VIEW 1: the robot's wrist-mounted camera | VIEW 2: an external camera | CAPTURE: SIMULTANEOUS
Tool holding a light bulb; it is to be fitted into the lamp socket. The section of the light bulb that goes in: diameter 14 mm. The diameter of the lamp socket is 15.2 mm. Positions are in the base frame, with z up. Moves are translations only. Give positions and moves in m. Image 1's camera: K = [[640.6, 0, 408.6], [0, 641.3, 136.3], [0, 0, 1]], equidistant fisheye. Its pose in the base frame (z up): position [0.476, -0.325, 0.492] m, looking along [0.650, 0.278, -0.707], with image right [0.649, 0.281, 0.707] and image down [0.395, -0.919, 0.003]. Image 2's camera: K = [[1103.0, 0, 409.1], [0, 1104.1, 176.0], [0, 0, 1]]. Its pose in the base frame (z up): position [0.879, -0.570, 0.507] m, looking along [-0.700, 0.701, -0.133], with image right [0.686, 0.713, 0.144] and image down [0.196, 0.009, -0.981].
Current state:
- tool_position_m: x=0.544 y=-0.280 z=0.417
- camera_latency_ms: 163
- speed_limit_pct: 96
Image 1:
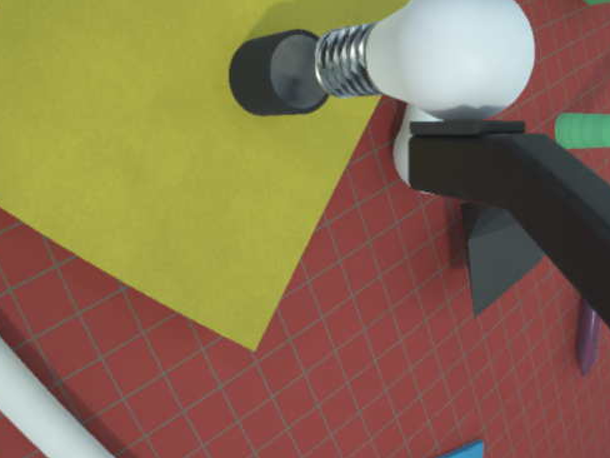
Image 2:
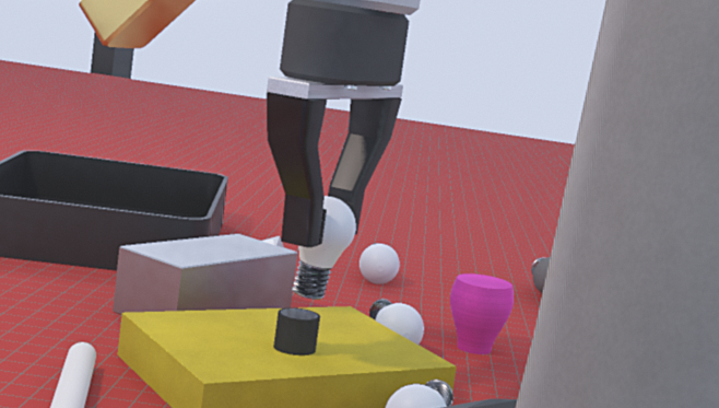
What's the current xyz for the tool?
x=0.544 y=-0.280 z=0.417
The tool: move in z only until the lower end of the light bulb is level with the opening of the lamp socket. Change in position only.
x=0.000 y=0.000 z=-0.009
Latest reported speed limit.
96%
